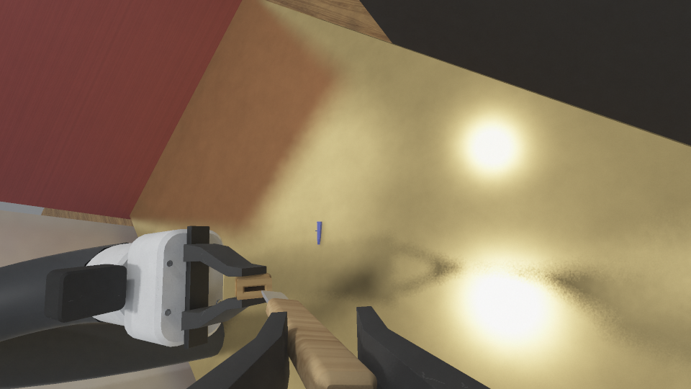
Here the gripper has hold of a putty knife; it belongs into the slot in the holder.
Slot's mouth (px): (254,288)
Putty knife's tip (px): (271,292)
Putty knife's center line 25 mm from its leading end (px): (279,302)
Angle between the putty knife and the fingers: 18.5°
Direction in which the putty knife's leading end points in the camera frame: [-0.37, 0.09, 0.93]
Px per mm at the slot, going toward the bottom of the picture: 1.7
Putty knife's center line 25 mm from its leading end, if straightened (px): (276,297)
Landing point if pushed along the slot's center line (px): (268,289)
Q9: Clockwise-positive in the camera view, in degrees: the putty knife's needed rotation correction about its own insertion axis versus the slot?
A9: -11.6°
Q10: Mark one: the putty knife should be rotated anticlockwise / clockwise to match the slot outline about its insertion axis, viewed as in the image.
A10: anticlockwise
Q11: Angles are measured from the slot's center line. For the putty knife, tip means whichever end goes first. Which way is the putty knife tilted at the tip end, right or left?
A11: Left
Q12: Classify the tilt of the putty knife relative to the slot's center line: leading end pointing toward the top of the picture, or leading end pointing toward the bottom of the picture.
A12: Up
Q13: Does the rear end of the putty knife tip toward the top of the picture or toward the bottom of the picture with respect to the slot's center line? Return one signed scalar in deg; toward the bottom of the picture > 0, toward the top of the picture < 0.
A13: 4.9
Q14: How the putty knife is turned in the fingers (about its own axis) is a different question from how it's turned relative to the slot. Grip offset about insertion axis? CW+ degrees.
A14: +12.6°
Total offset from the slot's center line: 8 mm
